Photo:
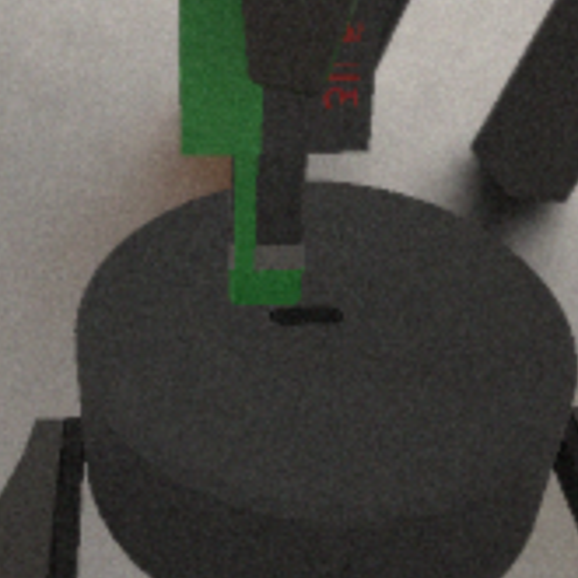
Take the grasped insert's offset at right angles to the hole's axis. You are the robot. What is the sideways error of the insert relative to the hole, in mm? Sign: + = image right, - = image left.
-4.3 mm
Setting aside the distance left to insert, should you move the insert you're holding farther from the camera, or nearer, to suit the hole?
Farther
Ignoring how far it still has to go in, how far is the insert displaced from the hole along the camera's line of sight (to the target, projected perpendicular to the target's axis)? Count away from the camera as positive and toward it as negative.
-7.6 mm
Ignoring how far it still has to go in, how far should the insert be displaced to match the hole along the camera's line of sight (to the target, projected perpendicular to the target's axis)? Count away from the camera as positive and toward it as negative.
+7.6 mm
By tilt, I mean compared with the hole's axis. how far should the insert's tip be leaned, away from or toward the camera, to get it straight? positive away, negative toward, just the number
+8°
